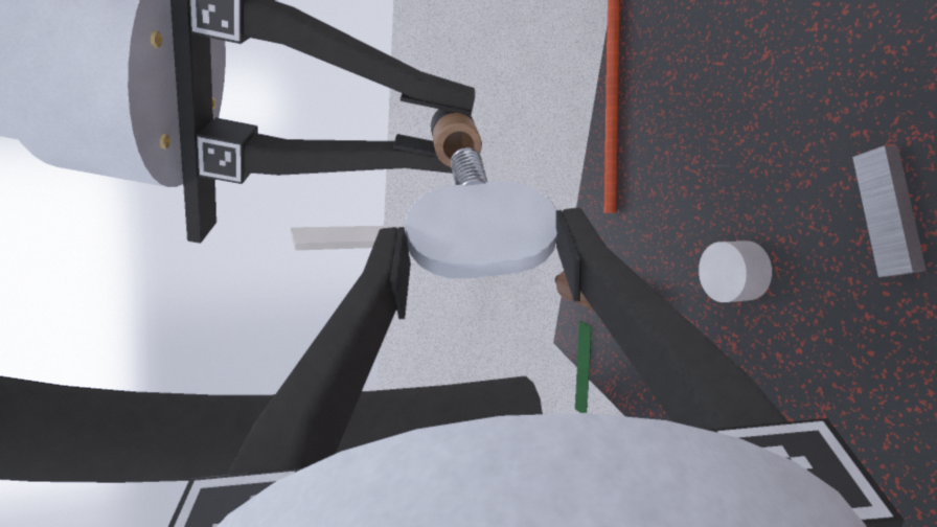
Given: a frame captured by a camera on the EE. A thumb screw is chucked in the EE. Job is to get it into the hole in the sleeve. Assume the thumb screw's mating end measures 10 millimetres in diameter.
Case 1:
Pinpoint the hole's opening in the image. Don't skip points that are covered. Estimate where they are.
(458, 146)
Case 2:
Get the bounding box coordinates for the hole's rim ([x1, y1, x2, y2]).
[443, 131, 474, 161]
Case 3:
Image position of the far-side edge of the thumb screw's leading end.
(469, 170)
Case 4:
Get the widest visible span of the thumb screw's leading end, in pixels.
31
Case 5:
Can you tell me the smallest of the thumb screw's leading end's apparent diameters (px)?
23
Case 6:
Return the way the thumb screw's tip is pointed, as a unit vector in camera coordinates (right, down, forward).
[-0.17, -0.77, 0.62]
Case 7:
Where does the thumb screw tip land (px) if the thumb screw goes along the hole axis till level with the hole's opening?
(456, 133)
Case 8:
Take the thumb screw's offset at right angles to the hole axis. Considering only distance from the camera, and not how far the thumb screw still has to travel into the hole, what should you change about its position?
Move it farther from the camera
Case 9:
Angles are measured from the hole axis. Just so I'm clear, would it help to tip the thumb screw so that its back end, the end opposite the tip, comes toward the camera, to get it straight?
Yes
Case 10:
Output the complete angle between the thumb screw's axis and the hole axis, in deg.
18.2
